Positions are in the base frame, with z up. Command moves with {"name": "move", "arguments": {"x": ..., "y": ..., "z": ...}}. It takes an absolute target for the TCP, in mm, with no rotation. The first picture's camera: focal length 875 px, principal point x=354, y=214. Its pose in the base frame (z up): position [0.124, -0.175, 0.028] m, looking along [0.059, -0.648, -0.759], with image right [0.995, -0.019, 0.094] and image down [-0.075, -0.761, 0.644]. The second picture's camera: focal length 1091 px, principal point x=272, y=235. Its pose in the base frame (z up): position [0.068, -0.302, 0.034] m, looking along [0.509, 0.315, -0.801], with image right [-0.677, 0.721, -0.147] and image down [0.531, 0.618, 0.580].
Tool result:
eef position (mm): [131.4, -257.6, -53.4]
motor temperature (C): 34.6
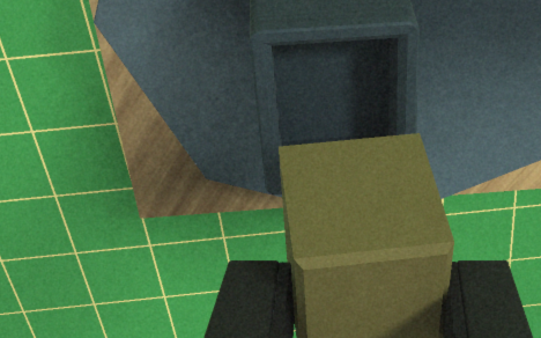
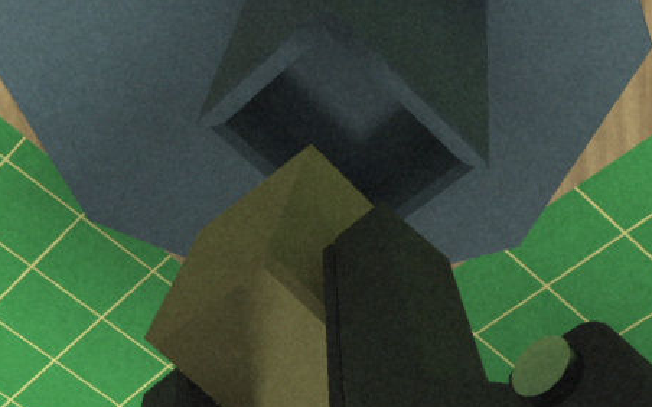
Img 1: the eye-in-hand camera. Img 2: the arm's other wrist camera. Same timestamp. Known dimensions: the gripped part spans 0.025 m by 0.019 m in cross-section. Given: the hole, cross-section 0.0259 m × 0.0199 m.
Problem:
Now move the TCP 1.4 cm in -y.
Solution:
{"name": "move", "arguments": {"x": 131.4, "y": -271.6, "z": -53.4}}
